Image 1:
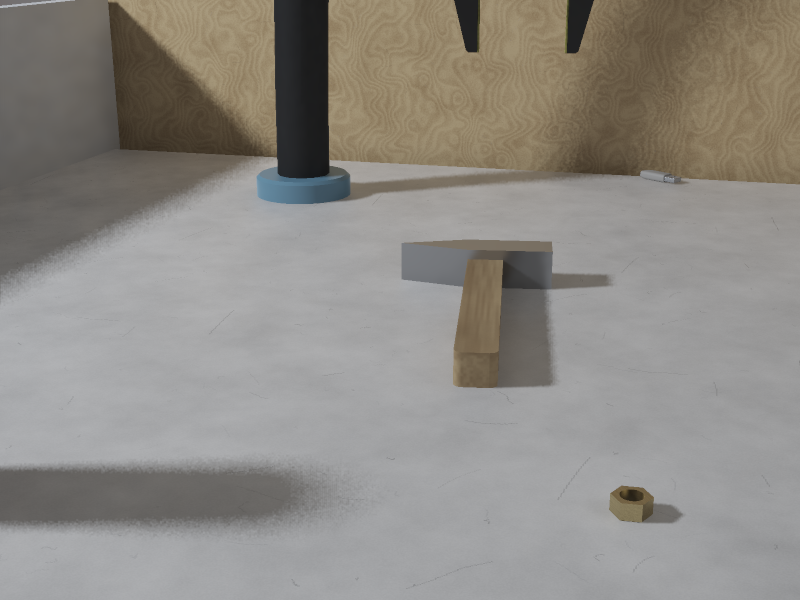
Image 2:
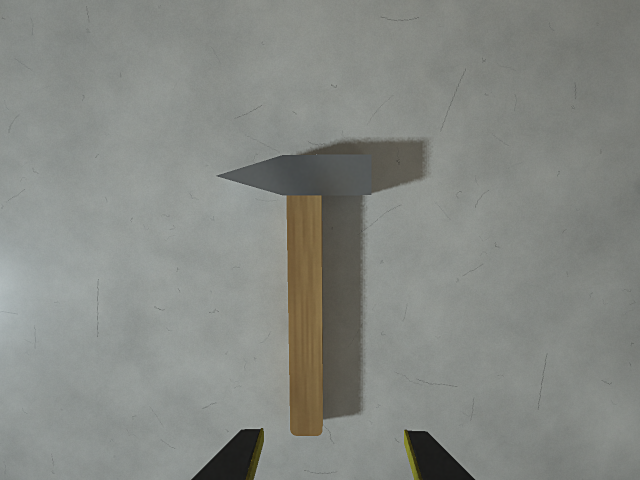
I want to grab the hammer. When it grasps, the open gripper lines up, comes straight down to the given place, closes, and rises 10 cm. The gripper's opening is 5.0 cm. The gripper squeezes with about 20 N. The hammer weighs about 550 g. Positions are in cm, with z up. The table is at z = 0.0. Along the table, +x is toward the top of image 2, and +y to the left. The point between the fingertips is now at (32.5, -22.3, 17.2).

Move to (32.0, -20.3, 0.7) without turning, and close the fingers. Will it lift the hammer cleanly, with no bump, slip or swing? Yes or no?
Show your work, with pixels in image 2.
Open fingertips: (273, 311) and (338, 311)
Their height above the table: 0.7 cm
Way in: clear.
The fingers overlap it by 1.4 cm from their tips.
Width at the pads: 2.4 cm
Once gripped, the pads press on it head-on.
Weight: about 550 g
Center of mass: (309, 190), 9.2 cm horizontally from the middle of where it's gripped
That's more twist than the pads can resist.
Answer: No

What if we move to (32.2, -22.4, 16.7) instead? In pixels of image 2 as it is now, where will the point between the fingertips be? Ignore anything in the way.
(336, 436)

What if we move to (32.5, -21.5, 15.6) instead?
(311, 410)

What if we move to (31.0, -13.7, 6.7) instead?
(195, 353)

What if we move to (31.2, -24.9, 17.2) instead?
(405, 469)
